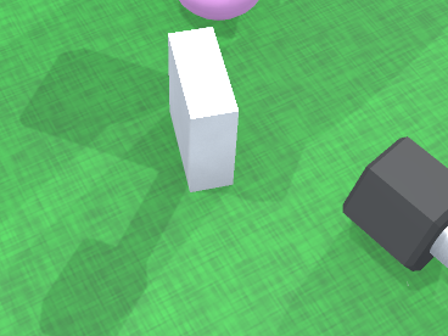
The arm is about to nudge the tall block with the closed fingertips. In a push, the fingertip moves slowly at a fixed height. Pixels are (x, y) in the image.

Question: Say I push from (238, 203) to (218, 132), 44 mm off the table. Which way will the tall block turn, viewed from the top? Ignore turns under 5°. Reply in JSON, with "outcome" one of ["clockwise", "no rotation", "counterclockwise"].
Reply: {"outcome": "no rotation"}
